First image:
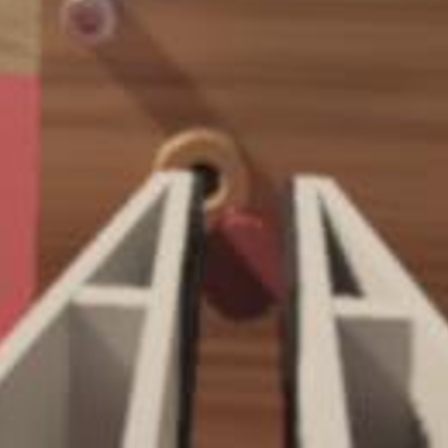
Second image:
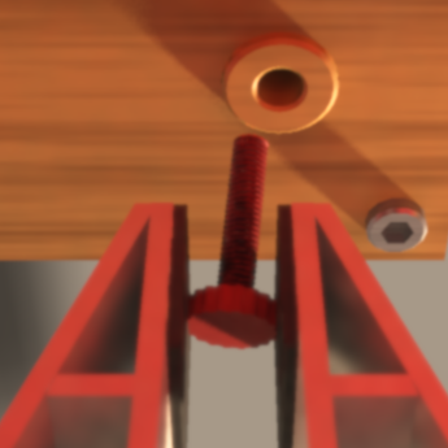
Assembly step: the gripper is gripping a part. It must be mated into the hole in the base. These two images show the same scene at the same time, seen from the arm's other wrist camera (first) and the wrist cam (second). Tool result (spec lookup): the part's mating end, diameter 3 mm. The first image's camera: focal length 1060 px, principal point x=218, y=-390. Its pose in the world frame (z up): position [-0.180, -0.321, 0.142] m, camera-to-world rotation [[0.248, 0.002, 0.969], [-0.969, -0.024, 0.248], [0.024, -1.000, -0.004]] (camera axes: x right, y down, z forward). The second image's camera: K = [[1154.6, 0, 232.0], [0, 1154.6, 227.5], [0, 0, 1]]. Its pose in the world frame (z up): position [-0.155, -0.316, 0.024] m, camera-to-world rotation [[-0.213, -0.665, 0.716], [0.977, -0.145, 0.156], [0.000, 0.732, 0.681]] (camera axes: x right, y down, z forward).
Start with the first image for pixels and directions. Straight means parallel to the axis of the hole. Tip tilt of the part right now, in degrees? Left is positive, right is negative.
+5°
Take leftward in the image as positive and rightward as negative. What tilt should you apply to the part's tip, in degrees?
-5°
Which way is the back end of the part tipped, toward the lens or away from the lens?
Toward the lens
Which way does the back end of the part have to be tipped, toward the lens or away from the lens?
Away from the lens
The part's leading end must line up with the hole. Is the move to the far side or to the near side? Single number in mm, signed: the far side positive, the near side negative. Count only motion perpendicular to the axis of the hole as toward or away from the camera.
0.4
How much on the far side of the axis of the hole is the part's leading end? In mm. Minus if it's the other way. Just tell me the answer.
-0.4
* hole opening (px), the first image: x=202, y=184
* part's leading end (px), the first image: x=226, y=222
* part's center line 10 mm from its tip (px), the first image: x=235, y=249
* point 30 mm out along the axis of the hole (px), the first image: x=181, y=406
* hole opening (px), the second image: x=280, y=89
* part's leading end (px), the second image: x=250, y=143
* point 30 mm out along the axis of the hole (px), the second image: x=293, y=350
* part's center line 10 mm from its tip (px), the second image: x=239, y=249
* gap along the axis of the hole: 7.0 mm
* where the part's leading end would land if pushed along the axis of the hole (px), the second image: x=249, y=92
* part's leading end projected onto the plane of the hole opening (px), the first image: x=228, y=182
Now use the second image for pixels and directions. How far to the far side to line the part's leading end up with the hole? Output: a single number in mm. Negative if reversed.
-0.2
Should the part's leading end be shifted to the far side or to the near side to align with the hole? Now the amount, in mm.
near side, 0.2 mm
